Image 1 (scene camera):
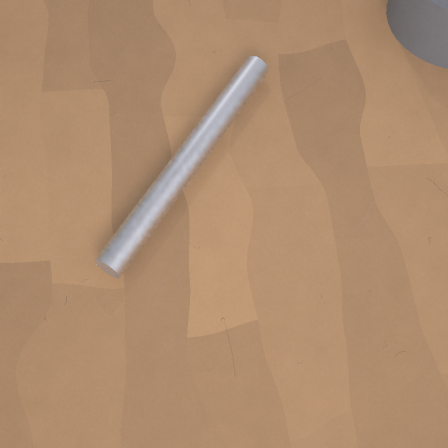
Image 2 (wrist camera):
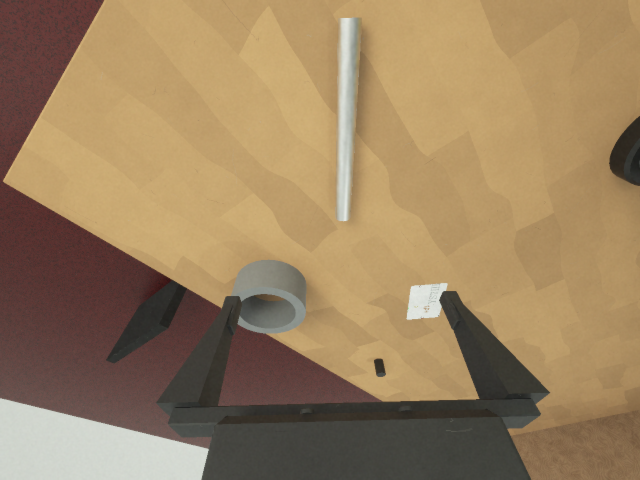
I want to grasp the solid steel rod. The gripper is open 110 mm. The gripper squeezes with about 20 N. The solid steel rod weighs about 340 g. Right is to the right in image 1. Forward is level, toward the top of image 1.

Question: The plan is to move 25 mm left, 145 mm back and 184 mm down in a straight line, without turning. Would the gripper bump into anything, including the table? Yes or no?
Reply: Yes
